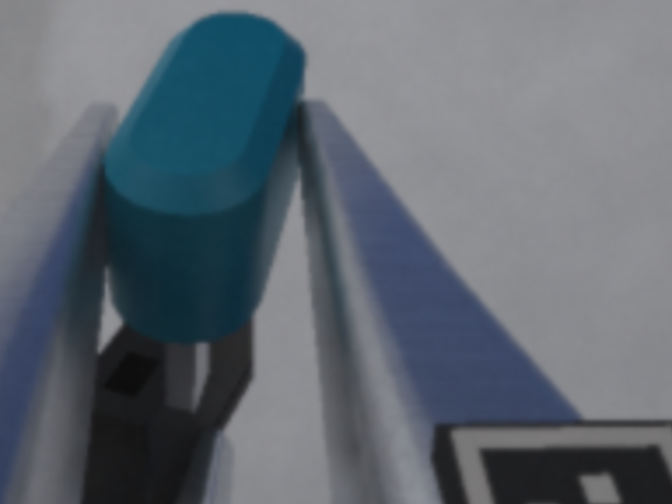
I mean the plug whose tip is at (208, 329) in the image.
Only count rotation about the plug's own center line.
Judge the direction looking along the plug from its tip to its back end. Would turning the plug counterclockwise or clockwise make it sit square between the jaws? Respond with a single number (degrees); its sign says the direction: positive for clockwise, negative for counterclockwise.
15
